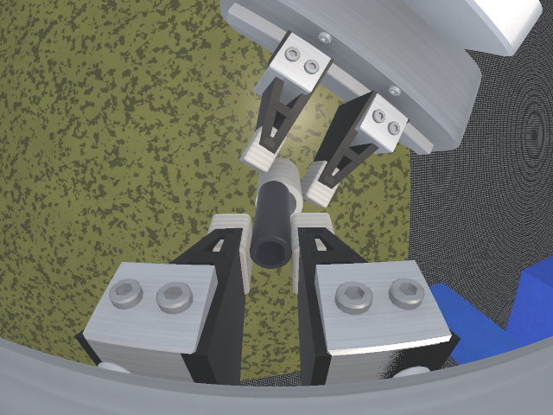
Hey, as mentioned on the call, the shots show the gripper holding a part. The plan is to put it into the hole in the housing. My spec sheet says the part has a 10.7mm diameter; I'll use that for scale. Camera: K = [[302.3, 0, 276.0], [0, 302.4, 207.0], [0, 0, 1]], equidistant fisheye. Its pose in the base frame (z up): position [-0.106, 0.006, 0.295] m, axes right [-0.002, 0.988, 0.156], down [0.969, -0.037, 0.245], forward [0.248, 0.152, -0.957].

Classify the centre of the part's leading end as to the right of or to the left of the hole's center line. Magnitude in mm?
Left, 1.9 mm
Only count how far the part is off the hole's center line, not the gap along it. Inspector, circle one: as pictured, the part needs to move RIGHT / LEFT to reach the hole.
Right
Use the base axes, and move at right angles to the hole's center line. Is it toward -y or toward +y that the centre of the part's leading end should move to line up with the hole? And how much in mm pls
+y, 2.0 mm
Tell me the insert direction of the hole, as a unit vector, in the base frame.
[-0.27, 0.16, -0.95]
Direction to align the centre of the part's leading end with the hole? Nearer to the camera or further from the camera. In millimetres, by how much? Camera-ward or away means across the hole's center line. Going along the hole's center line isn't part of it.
Further, 4.5 mm
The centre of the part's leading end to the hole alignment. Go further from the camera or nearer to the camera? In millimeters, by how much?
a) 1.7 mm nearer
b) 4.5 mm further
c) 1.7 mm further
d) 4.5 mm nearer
b
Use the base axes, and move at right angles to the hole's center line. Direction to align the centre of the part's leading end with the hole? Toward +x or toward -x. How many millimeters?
+x, 4.3 mm
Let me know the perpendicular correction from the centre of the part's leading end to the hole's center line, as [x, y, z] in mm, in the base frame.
[4.3, 2.0, -0.9]
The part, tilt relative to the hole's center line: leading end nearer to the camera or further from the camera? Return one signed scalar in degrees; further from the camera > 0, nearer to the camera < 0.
0
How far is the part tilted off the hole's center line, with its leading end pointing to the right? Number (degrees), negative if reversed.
0
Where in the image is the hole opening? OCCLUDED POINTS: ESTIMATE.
(279, 204)
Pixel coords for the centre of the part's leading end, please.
(273, 195)
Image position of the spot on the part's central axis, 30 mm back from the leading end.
(270, 250)
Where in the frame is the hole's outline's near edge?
(279, 188)
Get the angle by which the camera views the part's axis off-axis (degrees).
28 deg
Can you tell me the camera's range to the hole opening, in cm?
10.6 cm
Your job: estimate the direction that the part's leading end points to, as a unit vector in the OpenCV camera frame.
[0.02, -0.50, 0.86]
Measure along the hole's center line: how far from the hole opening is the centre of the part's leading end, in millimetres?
1.5 mm
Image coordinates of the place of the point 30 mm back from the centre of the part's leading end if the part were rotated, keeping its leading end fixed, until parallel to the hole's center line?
(271, 250)
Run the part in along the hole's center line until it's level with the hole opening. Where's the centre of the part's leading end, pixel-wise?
(274, 193)
